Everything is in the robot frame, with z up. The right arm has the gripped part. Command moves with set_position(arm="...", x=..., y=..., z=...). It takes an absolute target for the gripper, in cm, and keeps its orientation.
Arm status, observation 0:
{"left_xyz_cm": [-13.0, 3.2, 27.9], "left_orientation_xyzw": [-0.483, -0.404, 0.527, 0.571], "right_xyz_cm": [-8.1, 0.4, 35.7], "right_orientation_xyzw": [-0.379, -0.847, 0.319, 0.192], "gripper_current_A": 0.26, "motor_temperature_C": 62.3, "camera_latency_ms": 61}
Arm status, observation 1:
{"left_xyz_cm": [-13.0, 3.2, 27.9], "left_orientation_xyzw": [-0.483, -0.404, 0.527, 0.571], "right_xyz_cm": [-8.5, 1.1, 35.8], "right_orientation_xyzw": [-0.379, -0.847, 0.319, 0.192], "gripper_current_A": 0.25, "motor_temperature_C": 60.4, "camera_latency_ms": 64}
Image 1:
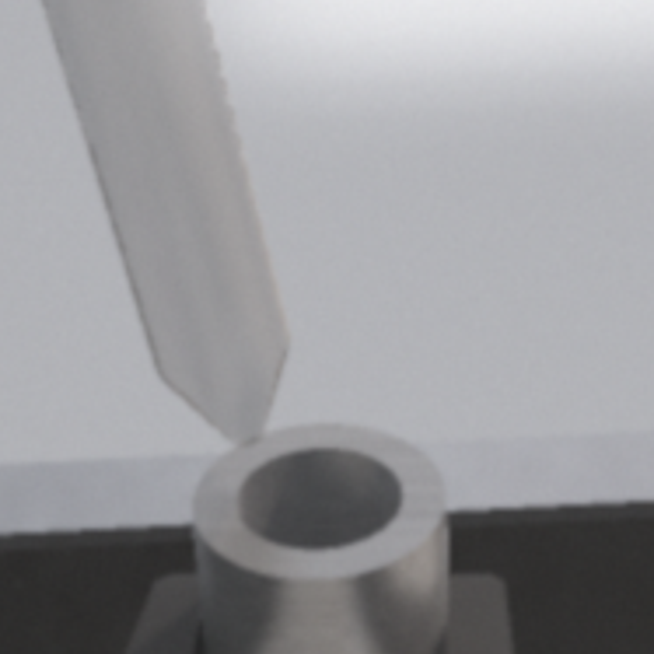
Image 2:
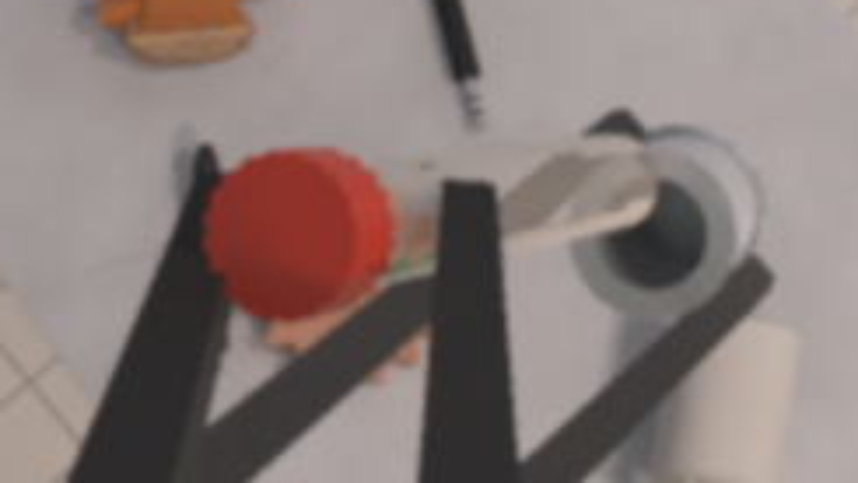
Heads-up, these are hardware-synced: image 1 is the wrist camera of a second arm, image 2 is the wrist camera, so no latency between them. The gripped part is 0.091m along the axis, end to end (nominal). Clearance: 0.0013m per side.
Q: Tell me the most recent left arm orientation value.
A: [-0.483, -0.404, 0.527, 0.571]

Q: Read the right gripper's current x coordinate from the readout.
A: -8.5 cm

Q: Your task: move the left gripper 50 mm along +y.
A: set_position(arm="left", x=-13.0, y=8.2, z=27.9)
